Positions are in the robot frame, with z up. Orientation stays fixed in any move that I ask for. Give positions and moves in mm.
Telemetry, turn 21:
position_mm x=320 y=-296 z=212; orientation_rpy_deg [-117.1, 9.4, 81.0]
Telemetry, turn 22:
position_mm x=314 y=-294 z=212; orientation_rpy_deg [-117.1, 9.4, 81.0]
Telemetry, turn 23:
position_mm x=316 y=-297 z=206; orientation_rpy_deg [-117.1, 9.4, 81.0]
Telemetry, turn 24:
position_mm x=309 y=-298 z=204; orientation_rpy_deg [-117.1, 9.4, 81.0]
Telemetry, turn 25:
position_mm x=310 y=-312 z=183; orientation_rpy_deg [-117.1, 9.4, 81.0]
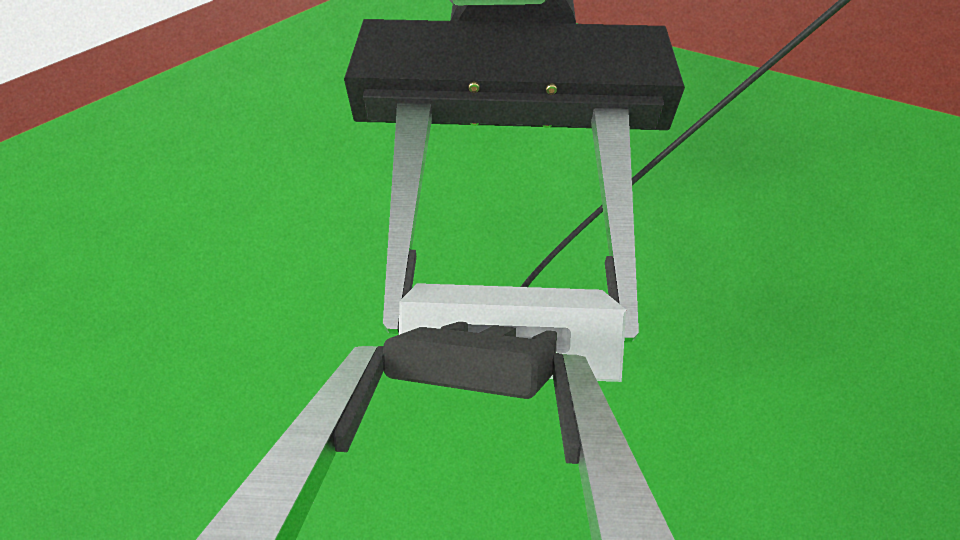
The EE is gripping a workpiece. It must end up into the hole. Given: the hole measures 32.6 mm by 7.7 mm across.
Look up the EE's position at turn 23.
x=316 y=-297 z=206

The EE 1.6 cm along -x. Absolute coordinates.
x=294 y=-312 z=183
